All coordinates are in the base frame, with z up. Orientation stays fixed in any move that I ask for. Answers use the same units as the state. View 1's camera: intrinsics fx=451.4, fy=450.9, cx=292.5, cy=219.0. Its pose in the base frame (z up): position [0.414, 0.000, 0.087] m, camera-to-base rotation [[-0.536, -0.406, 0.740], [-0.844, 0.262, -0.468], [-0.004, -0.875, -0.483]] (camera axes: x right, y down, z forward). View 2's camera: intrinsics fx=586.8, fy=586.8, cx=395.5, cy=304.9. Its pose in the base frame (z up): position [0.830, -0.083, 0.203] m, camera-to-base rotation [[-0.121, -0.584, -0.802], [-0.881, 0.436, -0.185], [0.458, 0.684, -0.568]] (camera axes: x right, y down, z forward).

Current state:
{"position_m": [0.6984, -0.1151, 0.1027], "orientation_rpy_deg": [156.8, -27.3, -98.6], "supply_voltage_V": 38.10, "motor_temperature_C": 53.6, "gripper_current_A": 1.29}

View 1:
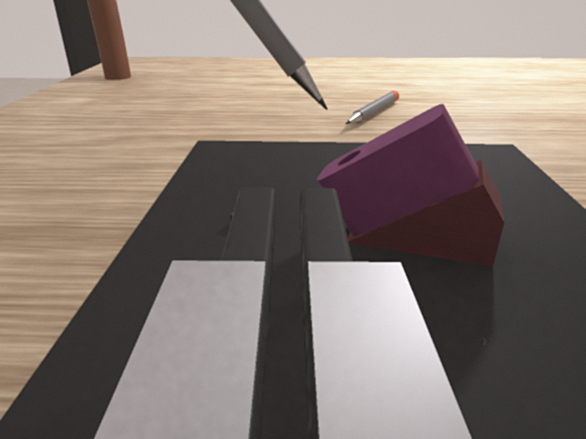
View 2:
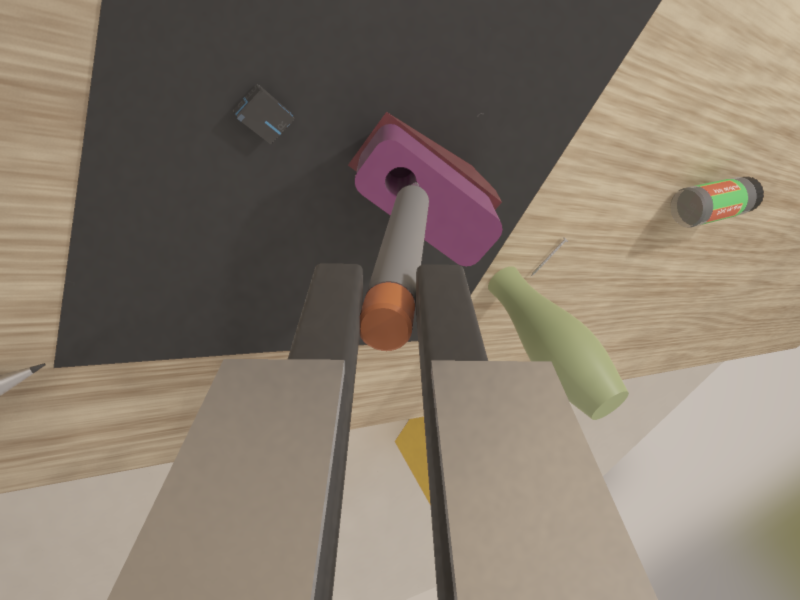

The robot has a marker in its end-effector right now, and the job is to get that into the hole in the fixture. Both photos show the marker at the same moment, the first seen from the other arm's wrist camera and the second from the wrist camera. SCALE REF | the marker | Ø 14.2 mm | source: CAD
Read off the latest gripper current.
1.29 A
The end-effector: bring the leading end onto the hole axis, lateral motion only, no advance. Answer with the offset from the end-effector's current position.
[-0.0068, 0.0087, -0.0002]
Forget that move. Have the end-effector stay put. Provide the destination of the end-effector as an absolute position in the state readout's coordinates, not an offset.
[0.6984, -0.1151, 0.1027]
